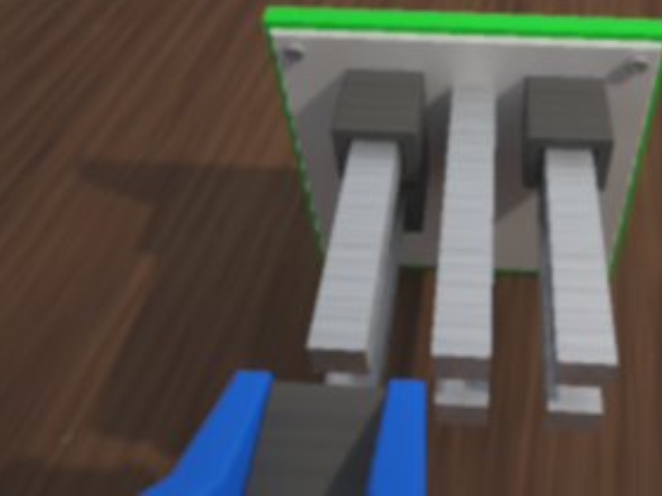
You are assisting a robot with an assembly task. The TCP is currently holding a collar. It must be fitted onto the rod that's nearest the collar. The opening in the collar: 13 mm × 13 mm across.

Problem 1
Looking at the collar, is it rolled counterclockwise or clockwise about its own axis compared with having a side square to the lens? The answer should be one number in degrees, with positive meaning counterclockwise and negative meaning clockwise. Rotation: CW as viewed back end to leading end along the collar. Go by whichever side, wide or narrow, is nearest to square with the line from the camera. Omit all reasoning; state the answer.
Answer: +10

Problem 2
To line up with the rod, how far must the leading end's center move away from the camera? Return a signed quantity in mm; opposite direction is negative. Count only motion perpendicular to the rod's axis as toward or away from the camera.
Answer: +1.1
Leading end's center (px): (334, 406)
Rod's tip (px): (339, 361)
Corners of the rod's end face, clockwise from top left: (307, 347), (365, 350), (370, 375), (314, 371)
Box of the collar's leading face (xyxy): [268, 380, 394, 431]
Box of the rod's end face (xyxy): [307, 347, 370, 375]
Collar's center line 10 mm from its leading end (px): (321, 479)
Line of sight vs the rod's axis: 70°

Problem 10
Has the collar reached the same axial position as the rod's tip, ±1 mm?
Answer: No
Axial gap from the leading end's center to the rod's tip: 7.4 mm
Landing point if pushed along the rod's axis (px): (343, 359)
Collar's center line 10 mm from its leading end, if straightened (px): (321, 479)
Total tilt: 0°
